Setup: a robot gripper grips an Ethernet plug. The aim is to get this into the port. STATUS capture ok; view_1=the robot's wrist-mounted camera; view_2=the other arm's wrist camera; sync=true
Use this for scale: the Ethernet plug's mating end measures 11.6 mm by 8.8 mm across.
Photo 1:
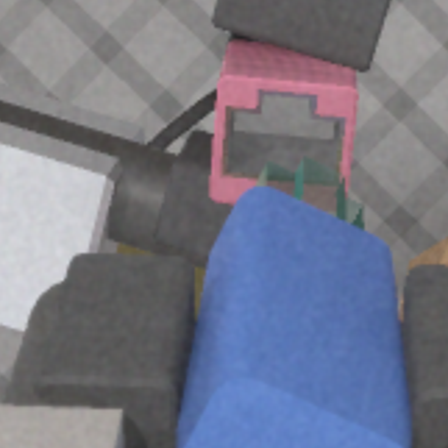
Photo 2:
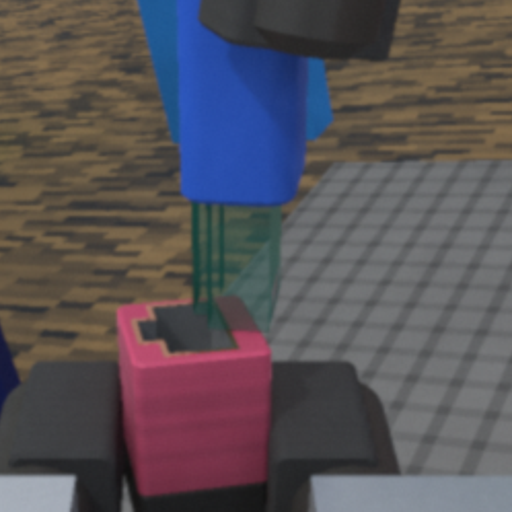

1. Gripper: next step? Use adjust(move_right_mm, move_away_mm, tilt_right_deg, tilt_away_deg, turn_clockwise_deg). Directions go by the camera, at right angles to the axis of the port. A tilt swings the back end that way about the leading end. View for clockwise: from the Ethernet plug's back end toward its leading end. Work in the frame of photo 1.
adjust(-2.5, -6.8, 0, 0, -21)
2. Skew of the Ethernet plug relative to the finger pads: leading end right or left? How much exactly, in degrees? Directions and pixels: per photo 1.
0 degrees
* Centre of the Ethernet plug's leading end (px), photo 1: (302, 207)
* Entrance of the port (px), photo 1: (282, 146)
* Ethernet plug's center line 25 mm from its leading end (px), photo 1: (299, 299)
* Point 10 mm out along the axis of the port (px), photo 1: (280, 177)
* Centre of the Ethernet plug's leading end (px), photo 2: (245, 309)
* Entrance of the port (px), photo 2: (190, 326)
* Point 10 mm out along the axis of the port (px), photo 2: (189, 240)
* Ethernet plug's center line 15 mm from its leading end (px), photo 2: (245, 181)
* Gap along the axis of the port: 0.0002 m
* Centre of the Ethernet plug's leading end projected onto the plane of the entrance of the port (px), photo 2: (245, 310)
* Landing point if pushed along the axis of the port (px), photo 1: (302, 206)
